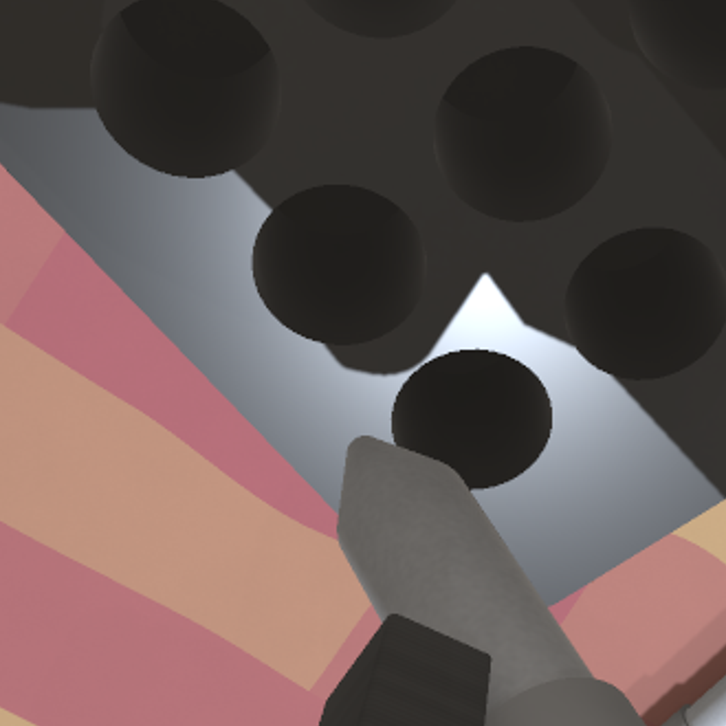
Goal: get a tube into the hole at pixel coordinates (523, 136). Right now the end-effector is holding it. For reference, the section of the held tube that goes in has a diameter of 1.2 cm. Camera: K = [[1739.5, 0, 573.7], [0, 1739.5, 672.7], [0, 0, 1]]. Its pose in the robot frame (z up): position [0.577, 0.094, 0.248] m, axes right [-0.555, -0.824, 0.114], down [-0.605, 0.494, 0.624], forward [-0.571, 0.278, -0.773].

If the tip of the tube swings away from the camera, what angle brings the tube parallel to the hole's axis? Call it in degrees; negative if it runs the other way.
5
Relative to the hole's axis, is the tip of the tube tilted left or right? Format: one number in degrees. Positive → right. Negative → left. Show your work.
Tip at (362, 449)
30 mm back along its center line: (487, 655)
If it were straight, that would be at (370, 655)
The difference has a component of 115.3 px right
At about 12.97 px/mm, that's 115.3 / 12.97 = 8.9 mm
Its back end leans asin(8.9 / 30) = 17° that way, so its tip points left
So: -17
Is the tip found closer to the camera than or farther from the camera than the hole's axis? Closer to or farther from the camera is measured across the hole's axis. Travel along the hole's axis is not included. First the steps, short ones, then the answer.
Tip at (362, 449), hole at (523, 136)
Gap along the axis ≈ 9.7 mm
Pushed straight in, it lands at (360, 395)
Its miss has a component of 239.3 px farther from the camera
Scale that way ≈ 10.27 px/mm
Offset = 239.3 / 10.27 = 23.3 mm
So: Farther
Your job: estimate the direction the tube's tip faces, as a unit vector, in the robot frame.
[0.22, 0.21, -0.95]
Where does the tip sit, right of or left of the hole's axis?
Left
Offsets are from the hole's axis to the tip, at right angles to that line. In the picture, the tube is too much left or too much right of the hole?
Too much left
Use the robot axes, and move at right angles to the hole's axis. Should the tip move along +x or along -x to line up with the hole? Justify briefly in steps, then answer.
Move right ≈ 17.3 mm, along [-0.51, -0.86, 0.00]
Move farther from the camera ≈ -23.3 mm, along [-0.86, 0.51, 0.00]
x: 17.3 × -0.51 + -23.3 × -0.86 = 11.2 mm
So: +x
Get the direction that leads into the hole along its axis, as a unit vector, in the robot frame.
[0.00, 0.00, -1.00]
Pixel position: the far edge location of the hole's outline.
(530, 221)
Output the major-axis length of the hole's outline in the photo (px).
180
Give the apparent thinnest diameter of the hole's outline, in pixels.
173
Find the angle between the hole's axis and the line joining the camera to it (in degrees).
22
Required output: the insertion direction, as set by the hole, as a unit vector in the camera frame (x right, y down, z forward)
[-0.11, -0.62, 0.77]
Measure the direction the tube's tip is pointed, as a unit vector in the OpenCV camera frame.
[-0.41, -0.62, 0.67]
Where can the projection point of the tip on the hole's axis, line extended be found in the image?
(534, 182)
